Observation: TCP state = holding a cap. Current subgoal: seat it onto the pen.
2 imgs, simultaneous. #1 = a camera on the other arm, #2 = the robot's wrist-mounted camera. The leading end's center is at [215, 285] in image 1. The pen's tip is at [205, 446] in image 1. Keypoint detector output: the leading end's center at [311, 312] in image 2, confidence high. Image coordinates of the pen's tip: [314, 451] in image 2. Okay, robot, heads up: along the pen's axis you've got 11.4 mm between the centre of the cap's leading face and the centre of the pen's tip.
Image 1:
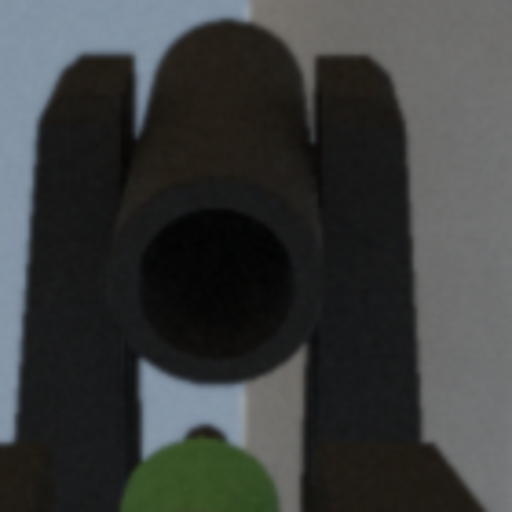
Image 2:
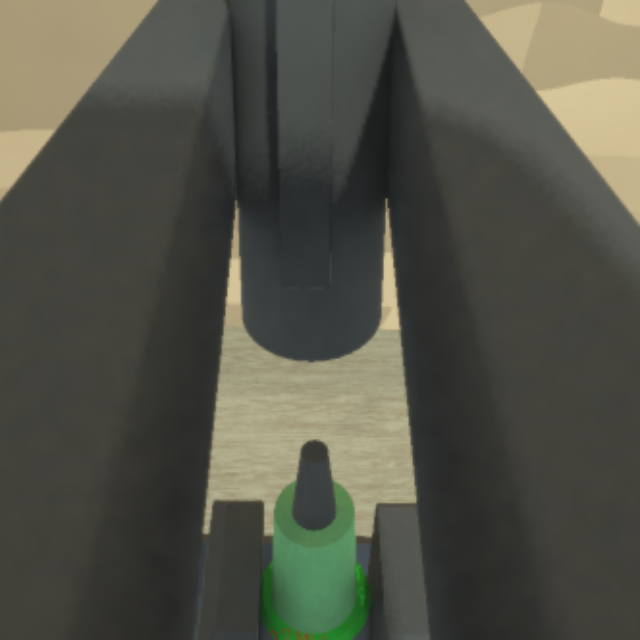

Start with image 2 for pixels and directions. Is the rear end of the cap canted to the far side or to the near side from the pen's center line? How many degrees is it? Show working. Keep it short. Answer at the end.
If it were straight, the cap would be seen about 48° from end-on
It's seen about 48° from end-on
Its rear end leans 48 - 48 = 0°
So: 0°
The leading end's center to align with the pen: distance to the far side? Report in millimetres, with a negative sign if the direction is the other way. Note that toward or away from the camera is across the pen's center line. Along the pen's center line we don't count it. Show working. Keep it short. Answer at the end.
Image 2: leading end at [311, 312], pen at [314, 451]
Image 1: leading end at [215, 285], pen at [205, 446]
Let g be the gap along the axis, d the offset away from image 2's camera, and s the offset to the right in image 2
s ≈ -0.3 mm
In image 2 it looks 11.1 mm out along the axis: 0.65 g + 0.76 d = 11.1
In image 1 it looks 8.9 mm out along the axis: 0.39 g + 0.92 d - 0.05 s = 8.9
Solving: g = 11.5 mm, d = 4.8 mm
So: -4.8
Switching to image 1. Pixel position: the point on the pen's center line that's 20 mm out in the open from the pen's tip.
[213, 317]
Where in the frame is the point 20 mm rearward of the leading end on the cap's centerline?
[222, 189]
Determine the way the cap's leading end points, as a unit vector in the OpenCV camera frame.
[-0.04, 0.42, -0.91]
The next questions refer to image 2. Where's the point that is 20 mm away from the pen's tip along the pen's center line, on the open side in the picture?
[315, 270]
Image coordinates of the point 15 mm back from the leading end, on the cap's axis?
[312, 168]
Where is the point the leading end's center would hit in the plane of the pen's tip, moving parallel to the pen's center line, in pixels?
[311, 408]
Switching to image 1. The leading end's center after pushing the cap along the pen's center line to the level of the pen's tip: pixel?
[211, 356]
